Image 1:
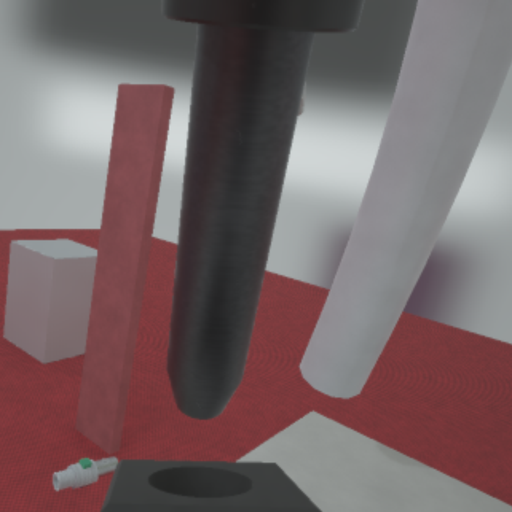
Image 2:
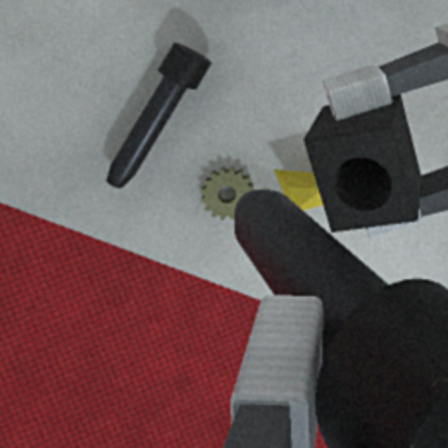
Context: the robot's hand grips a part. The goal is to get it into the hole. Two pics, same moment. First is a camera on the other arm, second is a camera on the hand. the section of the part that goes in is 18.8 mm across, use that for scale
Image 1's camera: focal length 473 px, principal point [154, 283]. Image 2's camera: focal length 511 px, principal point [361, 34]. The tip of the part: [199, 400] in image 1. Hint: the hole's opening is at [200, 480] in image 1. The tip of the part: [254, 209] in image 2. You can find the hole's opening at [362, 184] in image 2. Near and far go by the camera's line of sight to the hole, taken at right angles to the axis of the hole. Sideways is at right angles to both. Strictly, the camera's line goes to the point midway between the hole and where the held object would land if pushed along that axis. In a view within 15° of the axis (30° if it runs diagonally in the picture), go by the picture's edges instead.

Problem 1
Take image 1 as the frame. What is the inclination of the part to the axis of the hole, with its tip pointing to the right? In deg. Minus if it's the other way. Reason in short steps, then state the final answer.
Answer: Tip at [199, 400]
50 mm back along its center line: [226, 222]
If it were straight, that would be at [201, 210]
The difference has a component of 21.9 px to the right
At about 4.3 px/mm, that's 21.9 / 4.3 = 5.1 mm
Its tail end leans asin(5.1 / 50) = 6° that way, so its tip points to the left
So: -6
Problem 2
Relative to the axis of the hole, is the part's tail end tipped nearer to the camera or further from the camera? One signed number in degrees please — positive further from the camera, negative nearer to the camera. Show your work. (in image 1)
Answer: If it were straight, the part would be seen about 83° from end-on
It's seen about 45° from end-on
Its tail end leans 83 - 45 = 38° nearer to the camera, so its tip points further from the camera
So: -38
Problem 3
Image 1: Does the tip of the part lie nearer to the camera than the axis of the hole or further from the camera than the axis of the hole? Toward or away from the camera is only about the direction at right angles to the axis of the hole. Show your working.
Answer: Image 1: tip at [199, 400], hole at [200, 480]
Image 2: tip at [254, 209], hole at [362, 184]
Let g be the gap along the axis, d the offset away from image 1's camera, and s the offset to the right in image 1
s ≈ -0.1 mm
In image 1 it looks 19.1 mm out along the axis: 0.96 g + 0.27 d = 19.1
In image 2 it looks -30.4 mm across the axis (right is positive): -0.91 d - 0.41 s = -30.4
Solving: g = 10.5 mm, d = 33.5 mm
So: further
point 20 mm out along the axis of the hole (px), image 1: [200, 370]
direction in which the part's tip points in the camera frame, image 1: [-0.06, 0.85, 0.53]
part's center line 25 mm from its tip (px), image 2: [280, 238]
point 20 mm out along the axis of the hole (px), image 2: [351, 221]
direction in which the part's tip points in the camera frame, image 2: [-0.47, -0.01, 0.88]
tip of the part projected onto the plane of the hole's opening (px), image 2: [265, 191]
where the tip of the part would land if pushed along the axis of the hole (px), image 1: [199, 442]
